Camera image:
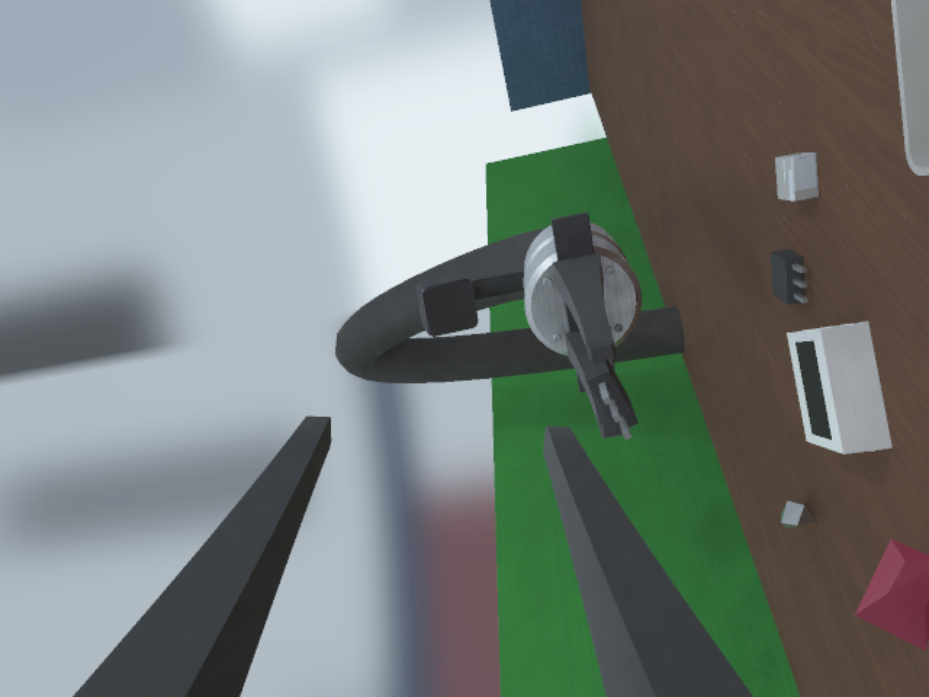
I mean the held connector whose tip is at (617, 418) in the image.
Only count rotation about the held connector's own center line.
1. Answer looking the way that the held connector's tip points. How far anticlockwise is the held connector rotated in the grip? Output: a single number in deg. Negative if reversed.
-19
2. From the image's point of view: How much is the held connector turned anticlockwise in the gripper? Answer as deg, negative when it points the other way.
+19
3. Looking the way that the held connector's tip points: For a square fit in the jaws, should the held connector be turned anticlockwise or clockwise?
Anticlockwise
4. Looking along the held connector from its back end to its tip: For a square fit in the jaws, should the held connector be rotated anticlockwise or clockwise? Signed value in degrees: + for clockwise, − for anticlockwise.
-19
